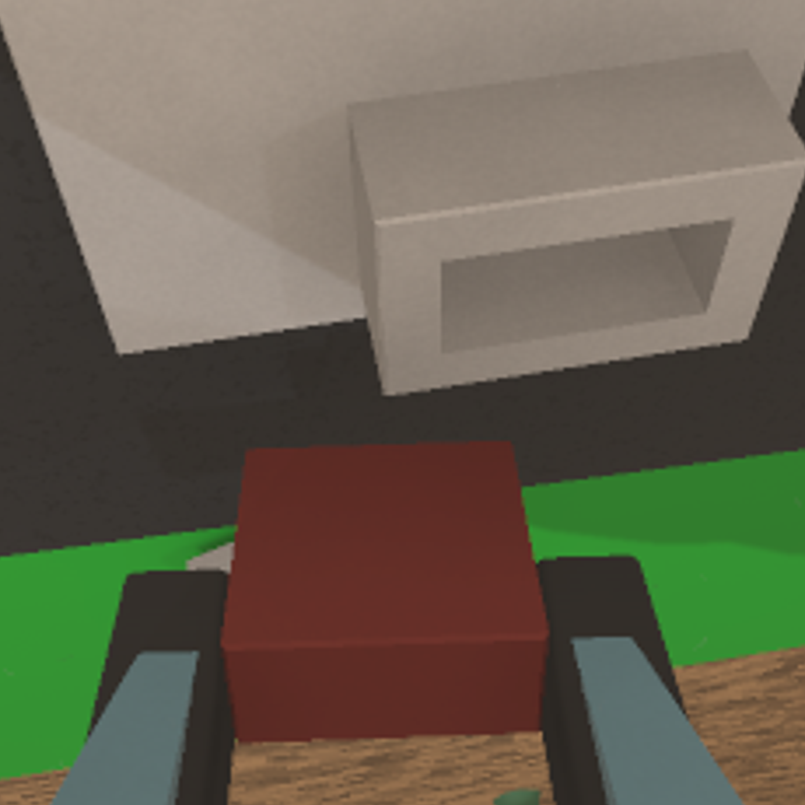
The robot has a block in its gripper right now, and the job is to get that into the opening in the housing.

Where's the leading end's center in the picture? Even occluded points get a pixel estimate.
(380, 490)

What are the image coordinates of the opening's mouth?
(581, 289)

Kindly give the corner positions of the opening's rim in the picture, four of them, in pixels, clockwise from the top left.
(441, 261), (734, 218), (706, 313), (440, 354)

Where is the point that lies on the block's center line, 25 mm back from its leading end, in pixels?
(385, 662)

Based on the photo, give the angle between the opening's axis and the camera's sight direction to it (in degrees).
51°

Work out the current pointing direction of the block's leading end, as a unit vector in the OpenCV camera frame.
[-0.03, -0.57, 0.82]

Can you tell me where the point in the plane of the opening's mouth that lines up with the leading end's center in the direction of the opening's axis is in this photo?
(369, 435)

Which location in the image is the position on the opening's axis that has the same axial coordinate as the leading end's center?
(602, 345)

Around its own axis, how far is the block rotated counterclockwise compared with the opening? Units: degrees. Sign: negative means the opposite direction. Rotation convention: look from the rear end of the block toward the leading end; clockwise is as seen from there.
-2

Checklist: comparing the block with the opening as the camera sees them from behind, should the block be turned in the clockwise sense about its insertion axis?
No

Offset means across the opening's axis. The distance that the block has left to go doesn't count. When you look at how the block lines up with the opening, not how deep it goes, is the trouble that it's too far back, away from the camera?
Yes

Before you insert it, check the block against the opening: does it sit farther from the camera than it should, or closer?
Farther

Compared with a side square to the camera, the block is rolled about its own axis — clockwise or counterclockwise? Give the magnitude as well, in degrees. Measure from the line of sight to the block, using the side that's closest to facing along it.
0°

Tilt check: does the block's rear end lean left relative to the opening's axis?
yes

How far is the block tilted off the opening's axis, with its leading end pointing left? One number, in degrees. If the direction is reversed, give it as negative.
-3

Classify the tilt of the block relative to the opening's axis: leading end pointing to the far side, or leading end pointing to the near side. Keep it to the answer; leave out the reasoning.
far side

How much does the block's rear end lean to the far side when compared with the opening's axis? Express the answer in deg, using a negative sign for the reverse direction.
-20

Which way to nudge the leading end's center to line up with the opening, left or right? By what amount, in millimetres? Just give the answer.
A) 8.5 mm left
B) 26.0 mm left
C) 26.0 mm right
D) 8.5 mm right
C

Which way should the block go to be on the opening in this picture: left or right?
right
